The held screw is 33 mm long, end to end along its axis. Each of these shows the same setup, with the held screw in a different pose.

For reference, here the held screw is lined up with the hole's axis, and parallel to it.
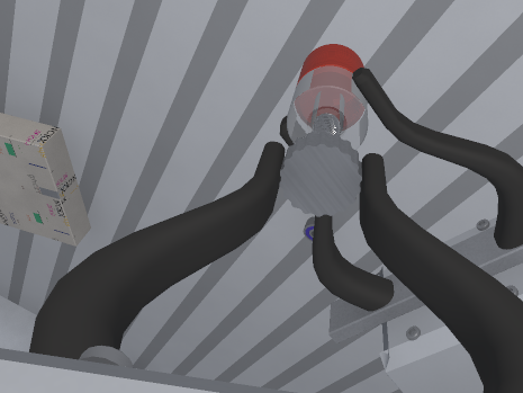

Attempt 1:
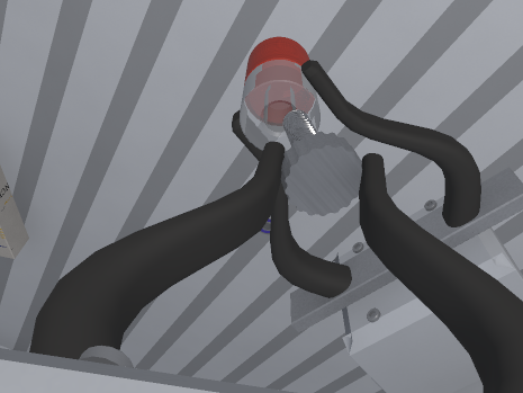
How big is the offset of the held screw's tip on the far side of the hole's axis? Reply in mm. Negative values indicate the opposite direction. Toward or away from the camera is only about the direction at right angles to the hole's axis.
0

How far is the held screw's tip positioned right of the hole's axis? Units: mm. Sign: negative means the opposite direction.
4

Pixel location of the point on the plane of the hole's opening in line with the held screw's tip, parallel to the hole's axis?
(295, 119)

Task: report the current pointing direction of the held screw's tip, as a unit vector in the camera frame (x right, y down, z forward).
[-0.19, -0.49, 0.85]

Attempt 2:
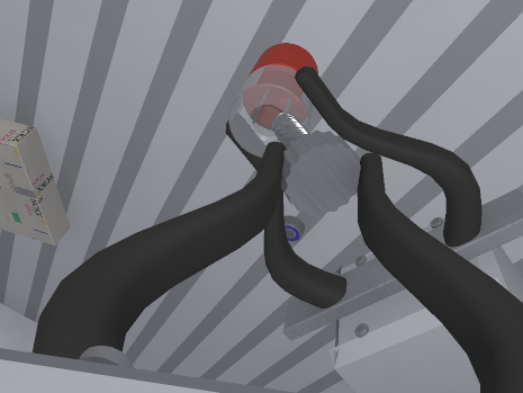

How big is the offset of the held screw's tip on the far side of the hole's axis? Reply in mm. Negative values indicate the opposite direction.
-2

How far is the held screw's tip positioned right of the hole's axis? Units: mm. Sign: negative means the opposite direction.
5

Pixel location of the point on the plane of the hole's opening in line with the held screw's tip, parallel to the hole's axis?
(285, 121)

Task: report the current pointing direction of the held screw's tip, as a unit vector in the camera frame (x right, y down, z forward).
[-0.29, -0.45, 0.84]
